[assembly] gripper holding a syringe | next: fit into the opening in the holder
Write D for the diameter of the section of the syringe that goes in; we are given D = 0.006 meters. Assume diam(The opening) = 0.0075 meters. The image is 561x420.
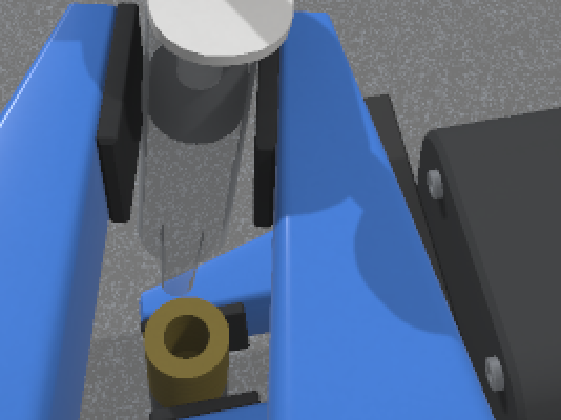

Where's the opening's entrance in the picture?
[186, 336]
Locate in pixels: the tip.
[177, 281]
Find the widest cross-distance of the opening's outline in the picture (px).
47
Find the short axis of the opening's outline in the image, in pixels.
43
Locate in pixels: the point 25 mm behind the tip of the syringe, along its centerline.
[186, 191]
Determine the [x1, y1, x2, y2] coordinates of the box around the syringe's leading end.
[160, 266, 193, 296]
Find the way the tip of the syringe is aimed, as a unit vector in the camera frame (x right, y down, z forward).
[-0.14, 0.65, 0.75]
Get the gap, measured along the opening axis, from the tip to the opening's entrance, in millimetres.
21
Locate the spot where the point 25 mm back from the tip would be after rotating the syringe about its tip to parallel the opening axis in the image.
[172, 189]
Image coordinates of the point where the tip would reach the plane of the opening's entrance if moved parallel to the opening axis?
[180, 343]
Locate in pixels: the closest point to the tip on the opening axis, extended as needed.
[184, 273]
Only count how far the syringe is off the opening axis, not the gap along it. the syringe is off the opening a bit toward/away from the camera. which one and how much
toward, 1 mm
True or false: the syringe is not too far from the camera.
True
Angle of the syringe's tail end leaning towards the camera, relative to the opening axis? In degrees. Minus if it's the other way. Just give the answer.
1
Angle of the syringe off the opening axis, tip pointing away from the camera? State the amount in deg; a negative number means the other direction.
1
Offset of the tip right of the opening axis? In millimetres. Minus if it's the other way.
-1
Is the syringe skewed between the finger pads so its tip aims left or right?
Left
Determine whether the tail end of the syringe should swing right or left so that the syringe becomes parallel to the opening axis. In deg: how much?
4° left
